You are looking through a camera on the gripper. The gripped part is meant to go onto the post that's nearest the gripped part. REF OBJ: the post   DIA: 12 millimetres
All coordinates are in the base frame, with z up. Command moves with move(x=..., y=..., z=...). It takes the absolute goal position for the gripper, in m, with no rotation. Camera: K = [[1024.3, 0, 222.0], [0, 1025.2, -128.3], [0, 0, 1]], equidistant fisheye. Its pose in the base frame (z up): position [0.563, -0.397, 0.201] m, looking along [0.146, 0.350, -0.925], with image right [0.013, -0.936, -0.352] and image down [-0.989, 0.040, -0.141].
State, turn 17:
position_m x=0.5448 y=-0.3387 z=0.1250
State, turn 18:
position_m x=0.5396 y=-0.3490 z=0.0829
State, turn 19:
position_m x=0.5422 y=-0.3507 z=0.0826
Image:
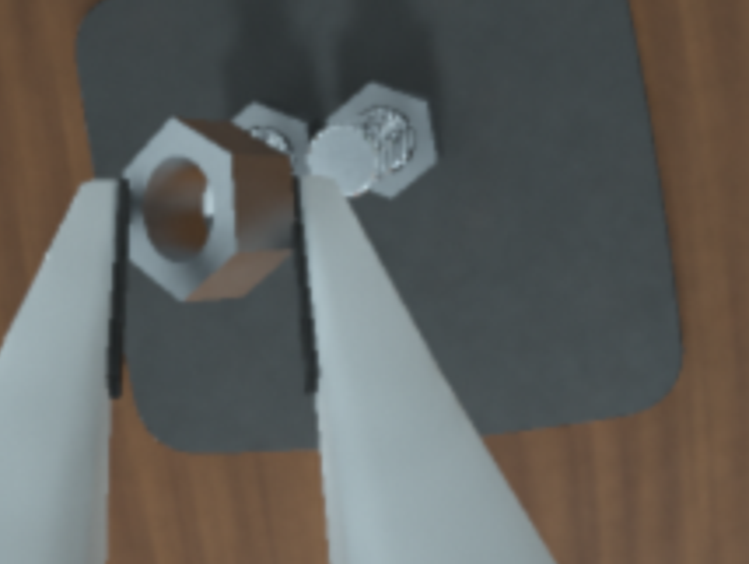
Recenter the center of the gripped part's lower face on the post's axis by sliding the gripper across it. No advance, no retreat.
move(x=0.5436, y=-0.3545, z=0.0826)
